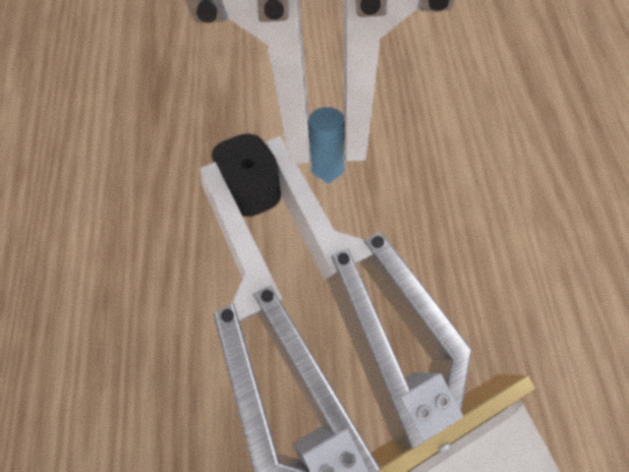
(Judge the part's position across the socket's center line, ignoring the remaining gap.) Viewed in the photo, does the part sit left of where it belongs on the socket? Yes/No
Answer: No
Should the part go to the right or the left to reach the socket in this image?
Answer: The left
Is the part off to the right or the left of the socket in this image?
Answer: The right
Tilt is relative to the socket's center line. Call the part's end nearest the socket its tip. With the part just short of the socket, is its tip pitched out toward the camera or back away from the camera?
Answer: Back away from the camera
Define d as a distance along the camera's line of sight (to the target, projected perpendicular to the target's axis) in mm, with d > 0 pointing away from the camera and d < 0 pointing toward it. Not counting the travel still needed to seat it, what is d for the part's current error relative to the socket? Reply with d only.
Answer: -15.0
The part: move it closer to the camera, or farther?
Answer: Farther
